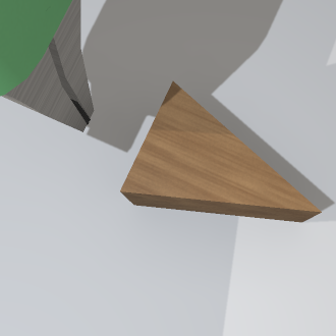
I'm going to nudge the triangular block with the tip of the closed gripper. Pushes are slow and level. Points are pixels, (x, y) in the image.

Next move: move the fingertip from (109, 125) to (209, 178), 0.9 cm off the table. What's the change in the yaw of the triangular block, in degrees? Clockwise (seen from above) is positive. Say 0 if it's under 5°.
0
